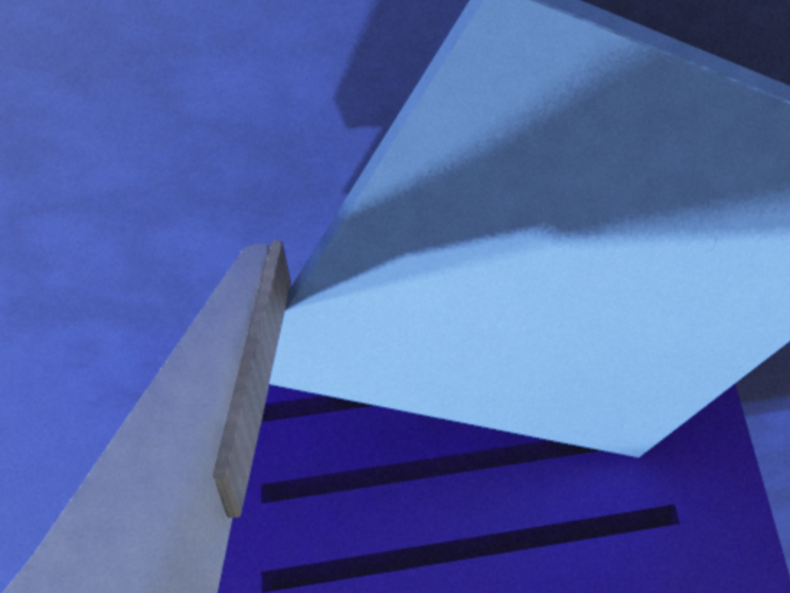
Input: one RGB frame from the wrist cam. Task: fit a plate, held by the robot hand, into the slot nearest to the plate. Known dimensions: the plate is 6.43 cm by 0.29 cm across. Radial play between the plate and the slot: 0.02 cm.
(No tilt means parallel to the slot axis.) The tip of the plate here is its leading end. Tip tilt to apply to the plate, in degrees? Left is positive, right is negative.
-29°
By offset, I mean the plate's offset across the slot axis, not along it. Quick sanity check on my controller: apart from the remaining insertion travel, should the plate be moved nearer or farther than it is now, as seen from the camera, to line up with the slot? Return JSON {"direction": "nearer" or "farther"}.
{"direction": "nearer"}
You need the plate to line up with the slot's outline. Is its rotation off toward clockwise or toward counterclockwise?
It's off toward clockwise.
